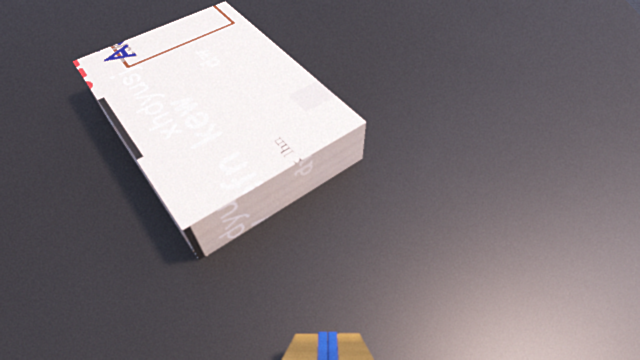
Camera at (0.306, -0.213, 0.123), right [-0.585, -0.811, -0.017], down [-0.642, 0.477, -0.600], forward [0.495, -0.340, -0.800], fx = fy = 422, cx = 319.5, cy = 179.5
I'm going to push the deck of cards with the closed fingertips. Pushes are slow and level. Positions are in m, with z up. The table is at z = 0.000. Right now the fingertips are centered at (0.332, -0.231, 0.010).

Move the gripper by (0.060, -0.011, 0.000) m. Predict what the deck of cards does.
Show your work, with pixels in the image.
The push goes from (327, 345) to (248, 177).
In the image, it goes mostly up.
The center of mass is at (214, 108).
The push's line passes through the center of mass.
Pushing up, through the center of mass, slides it with almost no turn.
Answer: It slides along with almost no turn.

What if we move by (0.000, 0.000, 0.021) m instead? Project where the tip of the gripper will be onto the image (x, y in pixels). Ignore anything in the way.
(327, 317)

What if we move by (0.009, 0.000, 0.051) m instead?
(296, 218)

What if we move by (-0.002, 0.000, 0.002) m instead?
(332, 349)
